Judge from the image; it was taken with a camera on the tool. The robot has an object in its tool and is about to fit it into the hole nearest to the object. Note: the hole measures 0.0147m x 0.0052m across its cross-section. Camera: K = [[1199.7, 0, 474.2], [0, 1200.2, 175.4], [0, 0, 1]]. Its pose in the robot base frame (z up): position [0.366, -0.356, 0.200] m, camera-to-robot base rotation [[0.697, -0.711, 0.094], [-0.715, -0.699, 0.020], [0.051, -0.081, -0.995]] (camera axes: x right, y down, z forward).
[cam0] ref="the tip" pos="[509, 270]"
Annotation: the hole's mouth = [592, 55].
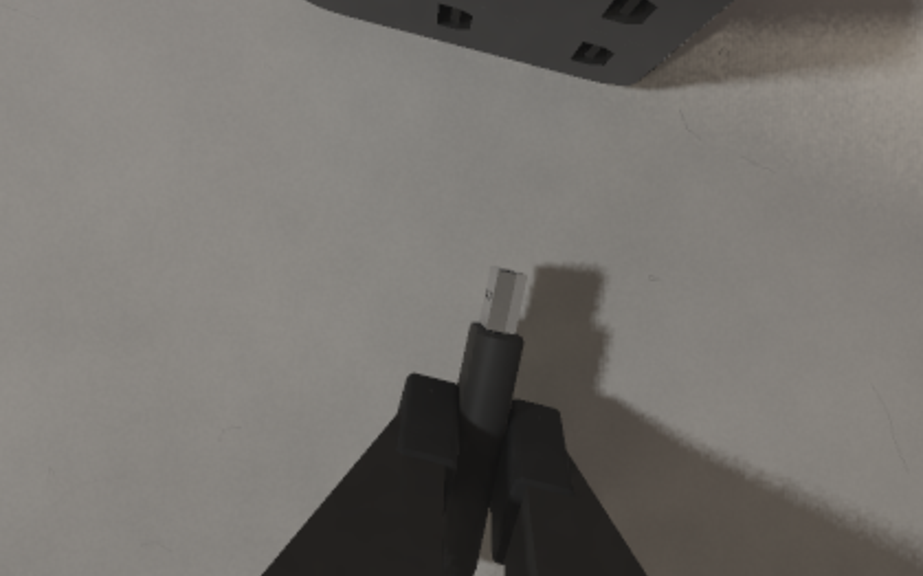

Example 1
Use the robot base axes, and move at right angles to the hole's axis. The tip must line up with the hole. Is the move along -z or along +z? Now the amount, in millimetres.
+z, 0.6 mm

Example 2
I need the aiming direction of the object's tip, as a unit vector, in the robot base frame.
[0.85, 0.53, 0.04]

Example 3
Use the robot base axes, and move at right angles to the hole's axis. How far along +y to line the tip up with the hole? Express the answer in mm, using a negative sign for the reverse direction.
-3.6

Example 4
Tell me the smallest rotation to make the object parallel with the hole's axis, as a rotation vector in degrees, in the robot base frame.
[-1, 2, -2]

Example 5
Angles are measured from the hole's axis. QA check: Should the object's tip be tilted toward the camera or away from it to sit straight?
The tip should be tilted 2° away from the camera.

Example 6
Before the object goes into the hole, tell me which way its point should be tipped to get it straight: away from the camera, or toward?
Away

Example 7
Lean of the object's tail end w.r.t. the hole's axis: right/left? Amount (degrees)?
right, 2 degrees
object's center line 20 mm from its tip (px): [481, 403]
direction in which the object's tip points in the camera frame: [0.21, -0.98, 0.05]
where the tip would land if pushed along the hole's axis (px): [565, 49]
